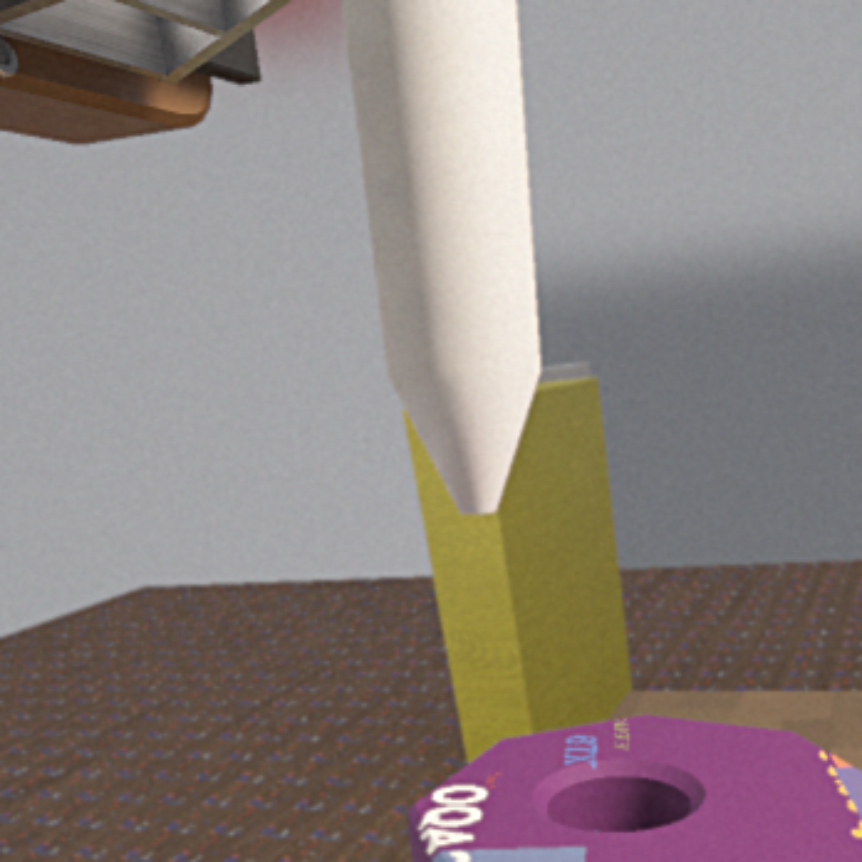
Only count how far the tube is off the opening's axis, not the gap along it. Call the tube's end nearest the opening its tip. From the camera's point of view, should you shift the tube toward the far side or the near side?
The near side
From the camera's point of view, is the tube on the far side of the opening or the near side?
The far side
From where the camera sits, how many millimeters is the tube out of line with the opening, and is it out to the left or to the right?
16 mm, to the left
